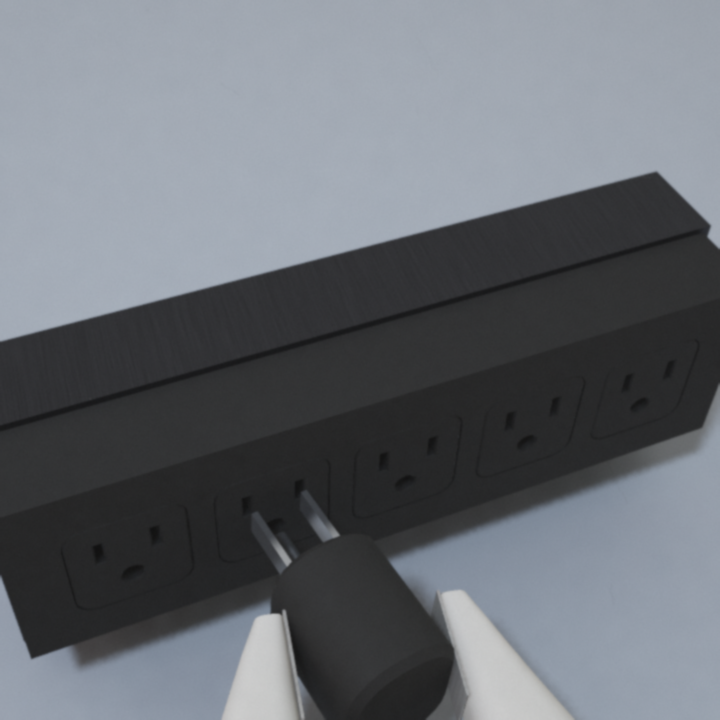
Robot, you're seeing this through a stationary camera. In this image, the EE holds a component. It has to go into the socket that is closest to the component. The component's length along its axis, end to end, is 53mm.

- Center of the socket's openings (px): [274, 511]
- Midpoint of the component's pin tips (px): [277, 522]
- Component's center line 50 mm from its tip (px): [396, 695]
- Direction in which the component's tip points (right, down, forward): [-0.53, -0.63, 0.57]
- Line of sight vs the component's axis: 59°
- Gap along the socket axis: 2.3 mm
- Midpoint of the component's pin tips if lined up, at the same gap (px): [277, 519]
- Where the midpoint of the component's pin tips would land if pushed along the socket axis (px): [274, 515]
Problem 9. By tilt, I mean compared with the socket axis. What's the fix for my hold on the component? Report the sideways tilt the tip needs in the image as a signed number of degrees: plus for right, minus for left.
8°
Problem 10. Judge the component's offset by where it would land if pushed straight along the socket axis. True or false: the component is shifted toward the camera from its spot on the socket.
False
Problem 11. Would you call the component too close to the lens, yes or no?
No
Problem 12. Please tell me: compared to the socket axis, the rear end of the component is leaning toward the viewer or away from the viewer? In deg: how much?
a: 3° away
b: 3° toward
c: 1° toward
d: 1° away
a
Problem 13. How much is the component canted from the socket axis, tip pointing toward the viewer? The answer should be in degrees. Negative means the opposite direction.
3
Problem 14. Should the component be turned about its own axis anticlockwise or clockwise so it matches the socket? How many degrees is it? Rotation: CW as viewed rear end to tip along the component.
Anticlockwise, 3°
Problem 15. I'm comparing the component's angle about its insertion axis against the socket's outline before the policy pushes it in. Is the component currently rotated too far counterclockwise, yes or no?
No.
